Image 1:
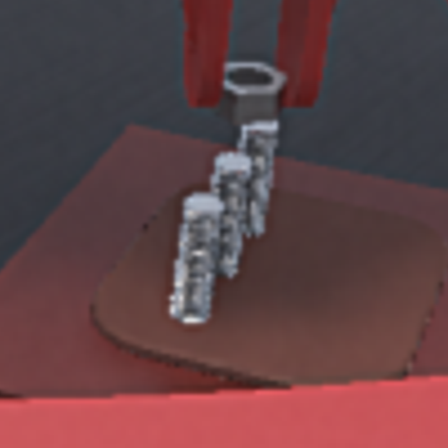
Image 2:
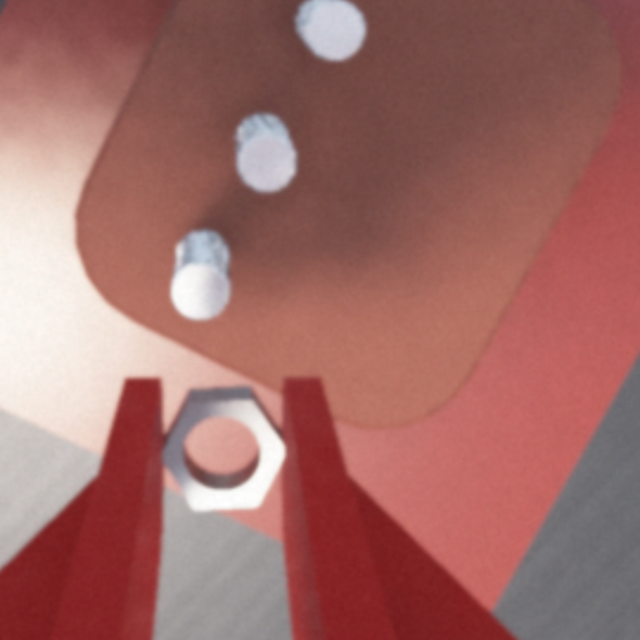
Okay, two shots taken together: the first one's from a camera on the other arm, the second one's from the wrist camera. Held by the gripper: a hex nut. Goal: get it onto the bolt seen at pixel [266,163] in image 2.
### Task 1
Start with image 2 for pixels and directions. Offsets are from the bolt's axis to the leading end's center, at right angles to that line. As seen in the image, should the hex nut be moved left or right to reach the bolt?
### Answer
Right

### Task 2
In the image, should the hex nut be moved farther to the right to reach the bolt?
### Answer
Yes

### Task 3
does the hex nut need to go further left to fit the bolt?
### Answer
no

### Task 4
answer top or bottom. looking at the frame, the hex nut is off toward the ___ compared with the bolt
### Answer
bottom
